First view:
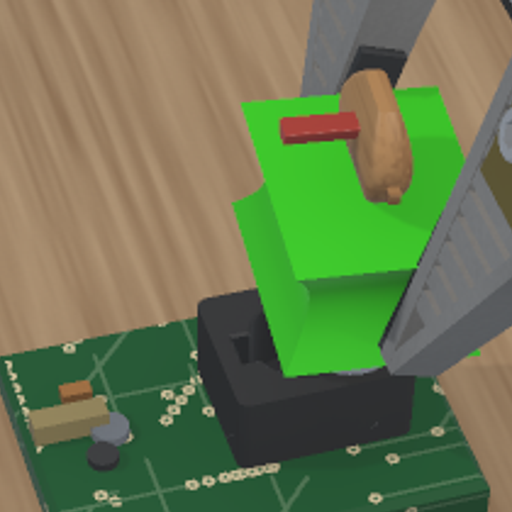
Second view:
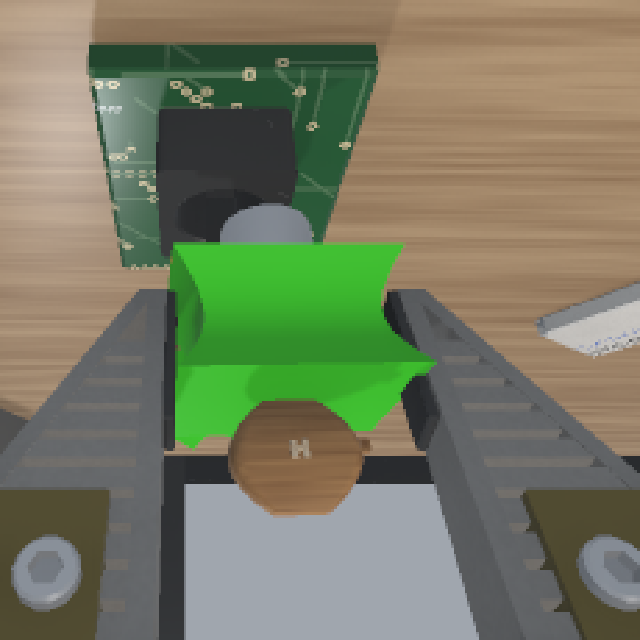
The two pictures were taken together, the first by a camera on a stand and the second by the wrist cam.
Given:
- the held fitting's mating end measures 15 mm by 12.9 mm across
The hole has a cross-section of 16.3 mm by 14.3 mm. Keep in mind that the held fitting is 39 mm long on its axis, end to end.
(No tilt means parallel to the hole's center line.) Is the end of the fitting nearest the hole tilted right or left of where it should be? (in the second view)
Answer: left
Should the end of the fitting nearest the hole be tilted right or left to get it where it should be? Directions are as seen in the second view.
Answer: right
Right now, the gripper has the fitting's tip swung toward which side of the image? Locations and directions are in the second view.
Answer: Left
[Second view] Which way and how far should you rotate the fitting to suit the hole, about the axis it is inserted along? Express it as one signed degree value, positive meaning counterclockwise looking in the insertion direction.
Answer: +4.7°
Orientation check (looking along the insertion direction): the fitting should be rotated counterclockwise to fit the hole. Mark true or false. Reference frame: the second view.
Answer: True
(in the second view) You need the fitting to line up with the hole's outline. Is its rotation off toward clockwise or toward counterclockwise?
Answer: It's off toward clockwise.
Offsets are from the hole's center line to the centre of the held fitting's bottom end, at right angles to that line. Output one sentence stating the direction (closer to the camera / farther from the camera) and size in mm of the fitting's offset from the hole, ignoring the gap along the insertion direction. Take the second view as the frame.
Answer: The fitting is 3 mm closer to the camera.
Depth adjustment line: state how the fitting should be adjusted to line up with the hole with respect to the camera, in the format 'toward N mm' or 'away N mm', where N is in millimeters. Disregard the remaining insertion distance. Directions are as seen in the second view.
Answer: away 3 mm
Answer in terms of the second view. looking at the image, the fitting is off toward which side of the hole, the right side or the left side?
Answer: the right side
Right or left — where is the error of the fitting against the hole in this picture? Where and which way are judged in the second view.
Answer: Right
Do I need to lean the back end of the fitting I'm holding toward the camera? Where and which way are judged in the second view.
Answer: No.
